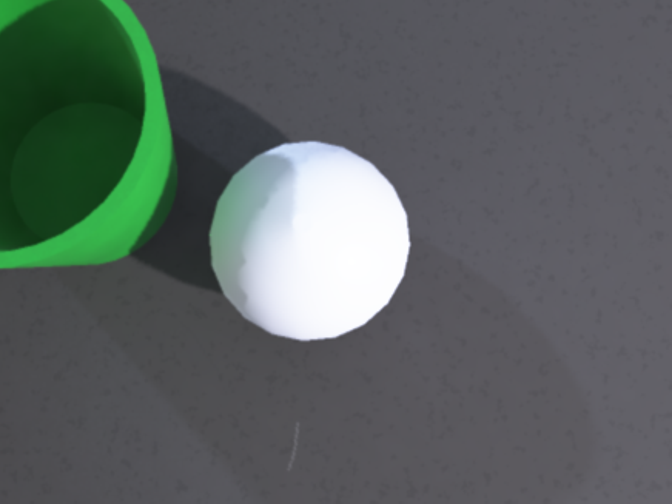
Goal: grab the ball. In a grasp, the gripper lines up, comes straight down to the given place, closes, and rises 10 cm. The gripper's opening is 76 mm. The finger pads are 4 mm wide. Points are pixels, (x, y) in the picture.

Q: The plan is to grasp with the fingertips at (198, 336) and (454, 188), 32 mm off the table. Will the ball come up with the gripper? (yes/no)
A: yes
